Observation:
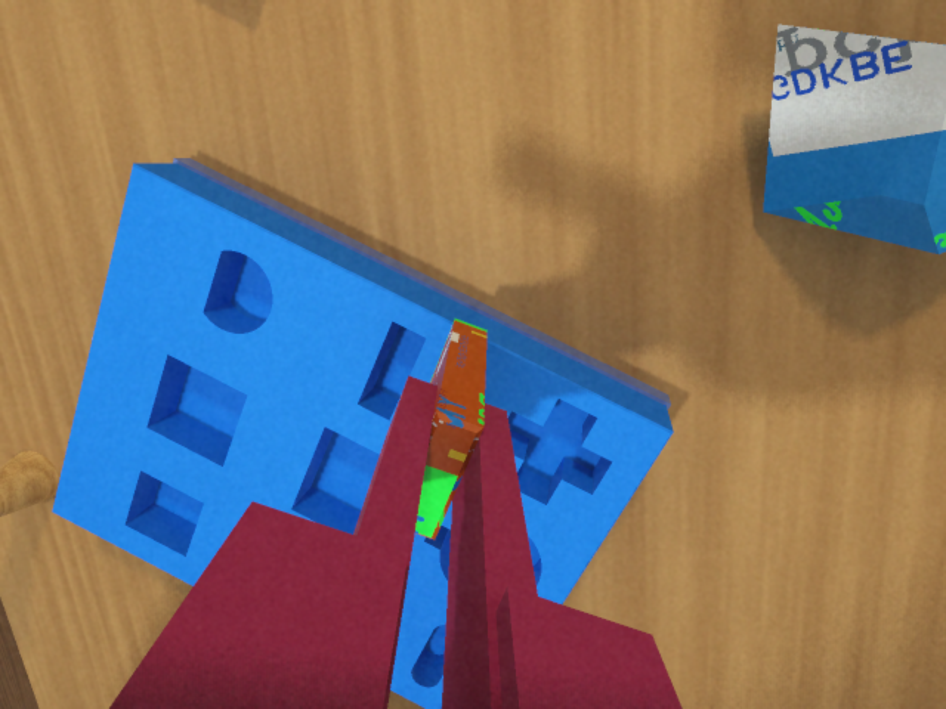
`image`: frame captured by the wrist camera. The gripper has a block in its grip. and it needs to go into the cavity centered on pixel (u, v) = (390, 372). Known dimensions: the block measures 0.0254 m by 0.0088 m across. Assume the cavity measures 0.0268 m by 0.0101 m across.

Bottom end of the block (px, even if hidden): [454, 366]
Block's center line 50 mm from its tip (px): [437, 466]
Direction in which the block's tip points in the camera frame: [0.04, -0.36, 0.93]
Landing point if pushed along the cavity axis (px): [455, 363]
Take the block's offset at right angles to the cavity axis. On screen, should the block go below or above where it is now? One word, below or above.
below
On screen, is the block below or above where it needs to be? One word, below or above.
above
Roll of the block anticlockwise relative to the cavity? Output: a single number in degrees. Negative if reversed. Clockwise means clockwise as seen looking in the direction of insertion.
3
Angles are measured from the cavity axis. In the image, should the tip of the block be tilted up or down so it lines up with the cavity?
down
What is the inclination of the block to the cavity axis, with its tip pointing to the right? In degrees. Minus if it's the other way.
-9
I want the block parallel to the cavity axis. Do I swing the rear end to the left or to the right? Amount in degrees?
Left, 9°
